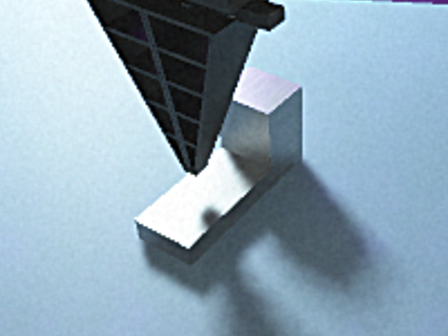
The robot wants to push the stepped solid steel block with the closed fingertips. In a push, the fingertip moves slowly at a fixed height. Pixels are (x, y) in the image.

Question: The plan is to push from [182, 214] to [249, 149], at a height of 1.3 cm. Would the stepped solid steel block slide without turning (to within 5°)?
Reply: Yes
